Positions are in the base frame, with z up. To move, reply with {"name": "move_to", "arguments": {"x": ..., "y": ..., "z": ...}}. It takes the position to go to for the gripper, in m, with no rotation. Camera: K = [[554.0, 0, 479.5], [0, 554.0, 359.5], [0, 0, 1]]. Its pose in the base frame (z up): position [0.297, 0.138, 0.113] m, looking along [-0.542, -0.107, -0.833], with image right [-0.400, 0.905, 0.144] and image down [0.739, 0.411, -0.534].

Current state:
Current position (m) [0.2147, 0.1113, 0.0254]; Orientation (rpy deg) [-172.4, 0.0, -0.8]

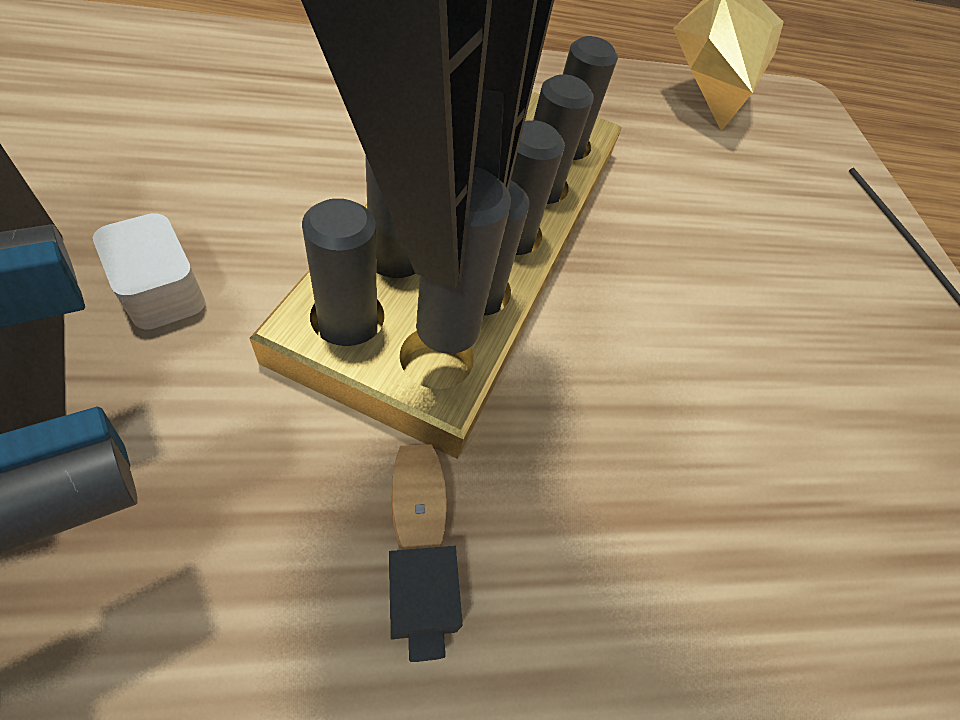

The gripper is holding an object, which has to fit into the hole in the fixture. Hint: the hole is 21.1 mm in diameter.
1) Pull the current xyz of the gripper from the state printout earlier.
[0.2147, 0.1113, 0.0254]
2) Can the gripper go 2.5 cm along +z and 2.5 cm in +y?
{"name": "move_to", "arguments": {"x": 0.2147, "y": 0.1363, "z": 0.0504}}
